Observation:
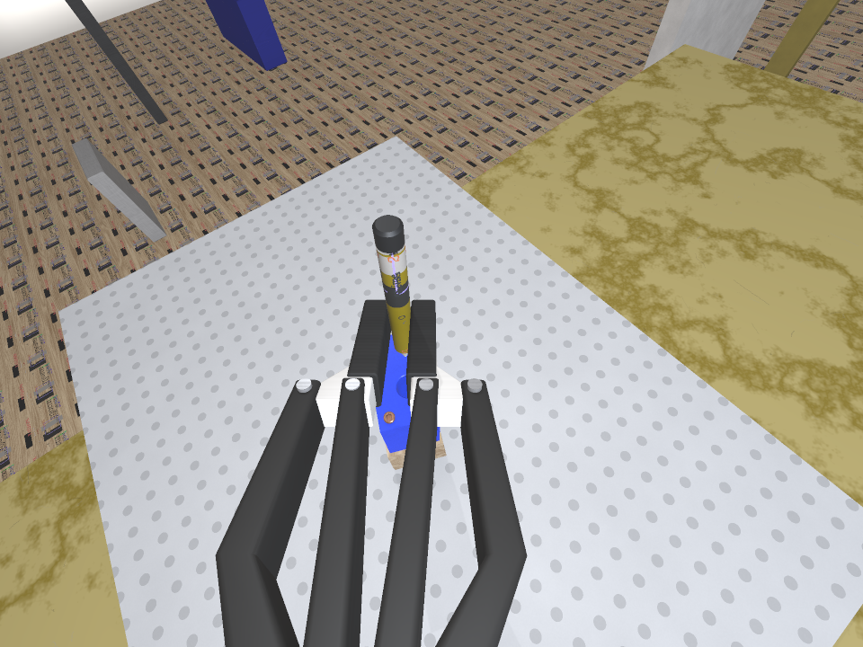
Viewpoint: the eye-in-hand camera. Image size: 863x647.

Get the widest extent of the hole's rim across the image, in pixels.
25 px
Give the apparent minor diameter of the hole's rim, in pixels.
23 px
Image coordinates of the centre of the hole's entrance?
(408, 386)
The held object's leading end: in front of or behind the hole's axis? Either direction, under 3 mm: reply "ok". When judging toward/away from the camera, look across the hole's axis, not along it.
behind
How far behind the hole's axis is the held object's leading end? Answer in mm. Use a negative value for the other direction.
12.9
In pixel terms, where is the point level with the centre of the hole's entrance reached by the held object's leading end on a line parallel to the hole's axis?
(406, 362)
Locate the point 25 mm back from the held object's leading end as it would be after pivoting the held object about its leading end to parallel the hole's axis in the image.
(401, 330)
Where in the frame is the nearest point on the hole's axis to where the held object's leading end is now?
(407, 379)
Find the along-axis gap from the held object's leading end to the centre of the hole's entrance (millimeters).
8.0 mm
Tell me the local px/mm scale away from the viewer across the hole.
1.9
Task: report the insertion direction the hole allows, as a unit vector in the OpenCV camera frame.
[0.01, 0.52, 0.85]
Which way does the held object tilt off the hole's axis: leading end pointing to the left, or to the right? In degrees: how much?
0 degrees
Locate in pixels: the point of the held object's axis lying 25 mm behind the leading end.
(402, 330)
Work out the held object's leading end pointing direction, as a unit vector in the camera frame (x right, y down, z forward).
[0.00, 0.52, 0.85]
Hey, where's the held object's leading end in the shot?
(405, 355)
